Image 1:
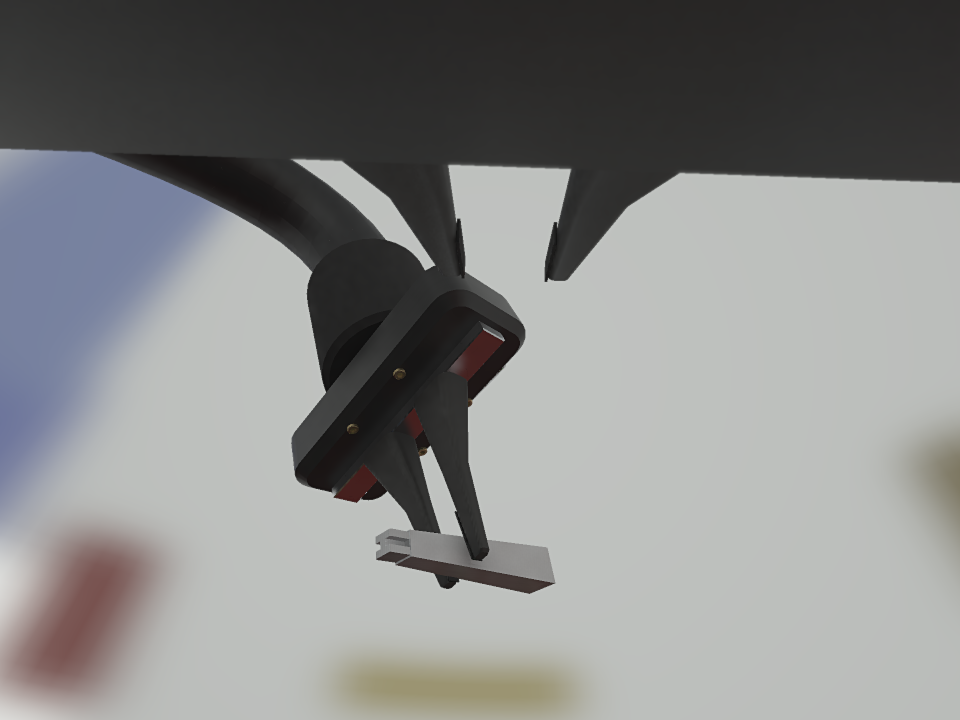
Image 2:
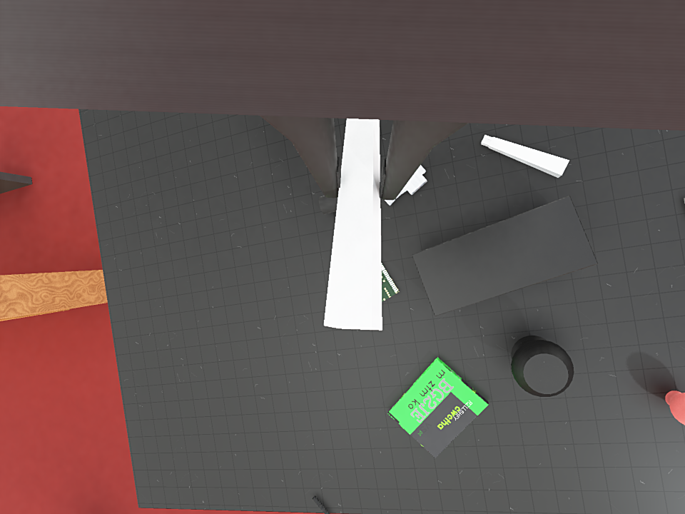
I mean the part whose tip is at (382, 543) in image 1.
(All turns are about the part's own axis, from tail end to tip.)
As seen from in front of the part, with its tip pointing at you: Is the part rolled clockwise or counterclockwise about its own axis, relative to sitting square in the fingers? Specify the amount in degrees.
15° clockwise
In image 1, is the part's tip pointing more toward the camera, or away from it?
toward
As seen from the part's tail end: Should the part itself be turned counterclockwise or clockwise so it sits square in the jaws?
clockwise
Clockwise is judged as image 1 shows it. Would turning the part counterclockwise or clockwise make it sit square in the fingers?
counterclockwise
